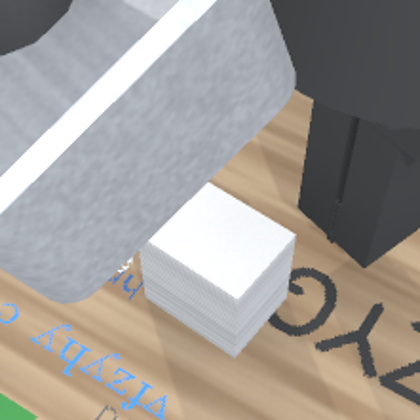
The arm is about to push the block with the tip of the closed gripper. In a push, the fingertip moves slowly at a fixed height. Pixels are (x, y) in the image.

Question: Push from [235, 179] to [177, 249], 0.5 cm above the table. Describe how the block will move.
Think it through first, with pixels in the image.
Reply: In the image, it goes mostly down.
The center of mass is at [216, 267]. Projected to the push's height, it's at [215, 287].
The push's line passes left of the center of mass.
Pushing down, left of the center of mass, turns it counterclockwise.
Answer: It slides, and turns counterclockwise by about 45° (seen from above).
